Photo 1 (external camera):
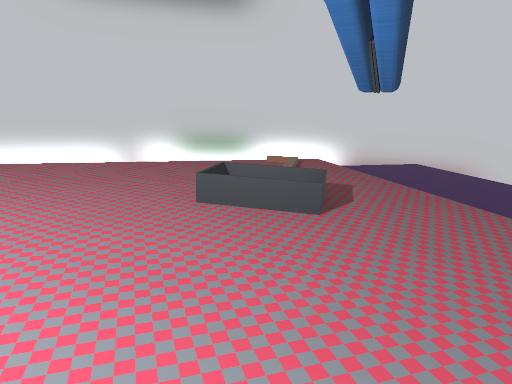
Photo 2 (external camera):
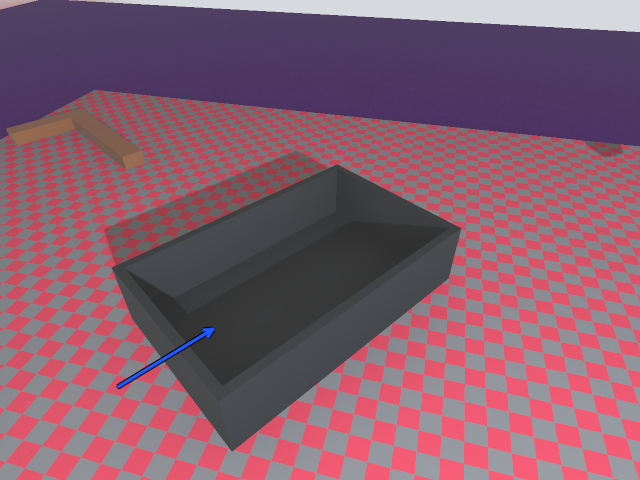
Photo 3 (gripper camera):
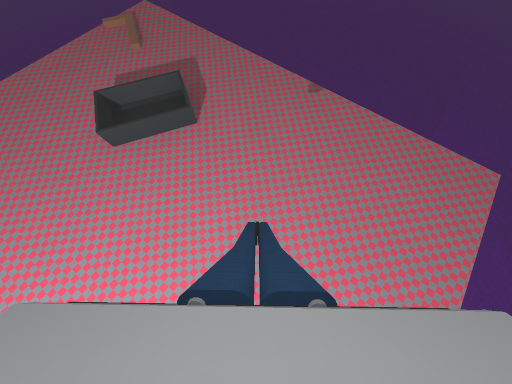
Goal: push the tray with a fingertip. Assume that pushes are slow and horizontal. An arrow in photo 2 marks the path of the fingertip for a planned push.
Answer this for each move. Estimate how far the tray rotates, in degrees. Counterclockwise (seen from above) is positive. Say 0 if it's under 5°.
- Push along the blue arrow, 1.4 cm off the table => 0
